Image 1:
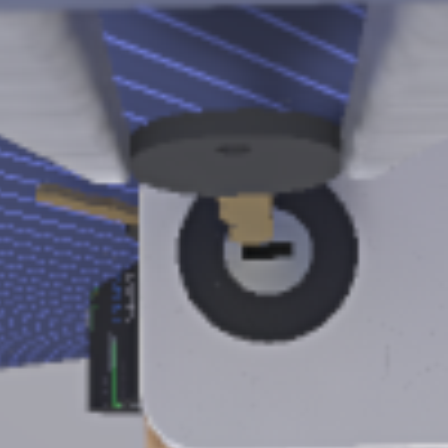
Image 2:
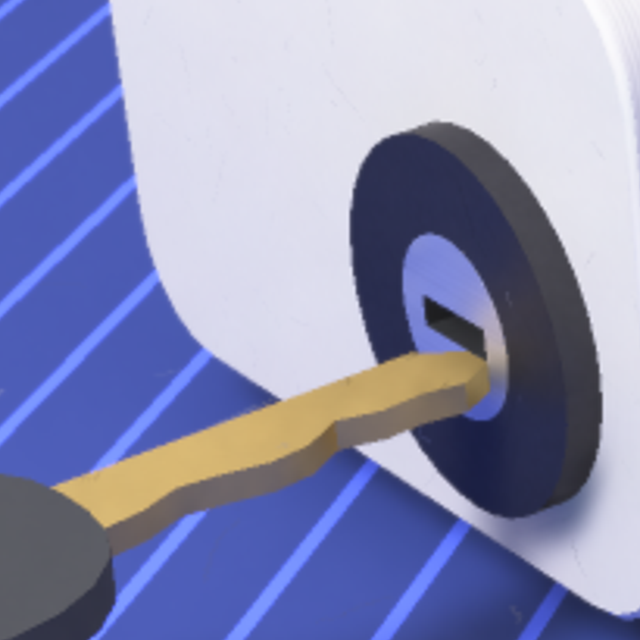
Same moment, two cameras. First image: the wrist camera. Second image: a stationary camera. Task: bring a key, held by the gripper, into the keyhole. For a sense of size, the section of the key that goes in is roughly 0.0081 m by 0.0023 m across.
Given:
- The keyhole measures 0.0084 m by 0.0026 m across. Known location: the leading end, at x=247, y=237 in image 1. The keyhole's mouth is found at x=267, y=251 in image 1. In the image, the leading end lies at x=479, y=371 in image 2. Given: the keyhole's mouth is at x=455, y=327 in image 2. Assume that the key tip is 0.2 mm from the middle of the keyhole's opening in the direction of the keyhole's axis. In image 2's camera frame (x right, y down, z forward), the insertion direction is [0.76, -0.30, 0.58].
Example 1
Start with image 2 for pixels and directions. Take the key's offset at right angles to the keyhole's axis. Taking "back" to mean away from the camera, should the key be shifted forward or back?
back

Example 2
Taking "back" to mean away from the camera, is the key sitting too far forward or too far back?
too far forward

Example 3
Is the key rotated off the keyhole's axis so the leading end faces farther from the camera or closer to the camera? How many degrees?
farther, 1.7°

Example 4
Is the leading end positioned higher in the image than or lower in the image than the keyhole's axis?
lower

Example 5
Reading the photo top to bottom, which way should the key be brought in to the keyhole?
Toward the top

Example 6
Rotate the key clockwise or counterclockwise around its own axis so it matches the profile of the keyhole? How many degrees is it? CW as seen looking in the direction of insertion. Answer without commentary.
0.0°
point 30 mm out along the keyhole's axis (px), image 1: x=271, y=203
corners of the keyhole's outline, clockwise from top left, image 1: x=241, y=243, x=293, y=242, x=294, y=258, x=241, y=259
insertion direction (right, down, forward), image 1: [0.02, 0.31, 0.95]
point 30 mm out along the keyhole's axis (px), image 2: x=74, y=462
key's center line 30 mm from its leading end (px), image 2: x=105, y=513
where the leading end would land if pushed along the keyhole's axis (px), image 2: x=481, y=370
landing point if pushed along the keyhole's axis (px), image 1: x=247, y=237

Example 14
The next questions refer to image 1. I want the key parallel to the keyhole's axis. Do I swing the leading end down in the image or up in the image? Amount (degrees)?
down, 0.2°

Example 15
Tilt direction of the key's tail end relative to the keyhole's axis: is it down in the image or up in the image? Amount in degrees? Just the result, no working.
down, 0.2°
